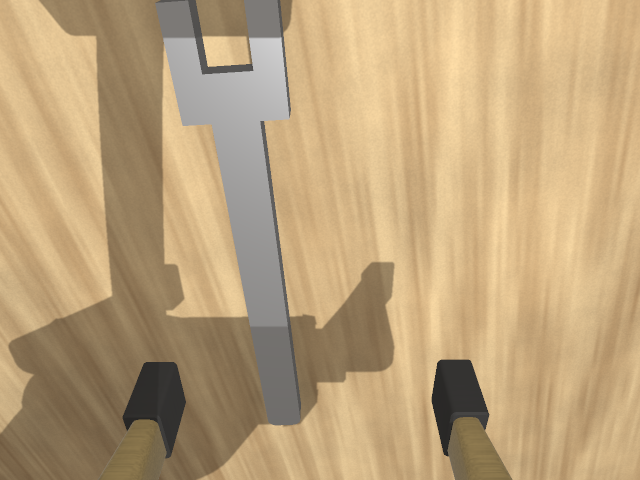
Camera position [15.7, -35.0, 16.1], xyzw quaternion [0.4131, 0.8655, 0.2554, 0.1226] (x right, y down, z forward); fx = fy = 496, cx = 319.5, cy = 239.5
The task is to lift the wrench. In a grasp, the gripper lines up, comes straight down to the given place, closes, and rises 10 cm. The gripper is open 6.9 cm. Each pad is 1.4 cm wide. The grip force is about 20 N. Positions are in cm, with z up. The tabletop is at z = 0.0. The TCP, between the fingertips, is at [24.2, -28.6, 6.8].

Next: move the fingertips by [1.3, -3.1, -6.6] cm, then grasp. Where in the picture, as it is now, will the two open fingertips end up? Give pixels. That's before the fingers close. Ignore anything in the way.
[133, 227] and [316, 225]

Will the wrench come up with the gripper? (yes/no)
yes

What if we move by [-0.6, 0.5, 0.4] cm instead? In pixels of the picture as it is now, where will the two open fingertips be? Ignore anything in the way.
[208, 391] and [468, 389]

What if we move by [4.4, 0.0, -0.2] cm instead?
[112, 451] and [331, 450]

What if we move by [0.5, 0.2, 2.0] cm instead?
[160, 460] and [441, 458]

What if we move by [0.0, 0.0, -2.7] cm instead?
[201, 316] and [417, 314]

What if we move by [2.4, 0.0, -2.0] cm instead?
[158, 374] and [367, 372]

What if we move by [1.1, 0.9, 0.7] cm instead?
[184, 436] and [432, 434]

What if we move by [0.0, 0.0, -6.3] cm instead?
[220, 253] and [402, 251]
